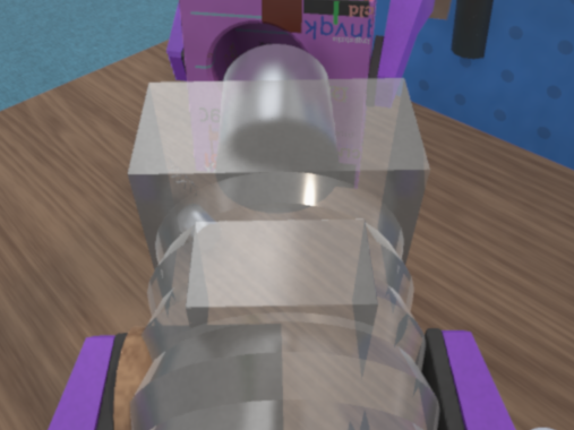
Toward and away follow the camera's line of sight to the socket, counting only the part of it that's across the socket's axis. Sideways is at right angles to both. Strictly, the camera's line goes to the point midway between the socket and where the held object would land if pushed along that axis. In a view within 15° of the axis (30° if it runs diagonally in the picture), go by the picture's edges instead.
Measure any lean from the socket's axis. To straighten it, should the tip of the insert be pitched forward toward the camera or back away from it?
The tip should be pitched back away from the camera.
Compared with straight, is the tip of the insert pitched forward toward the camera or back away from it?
The tip is pitched forward toward the camera.
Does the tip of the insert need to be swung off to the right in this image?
Yes.
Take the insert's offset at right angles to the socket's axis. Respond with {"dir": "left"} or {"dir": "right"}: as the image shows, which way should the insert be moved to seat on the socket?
{"dir": "left"}
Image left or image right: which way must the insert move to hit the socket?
Image left
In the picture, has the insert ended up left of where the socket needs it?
No
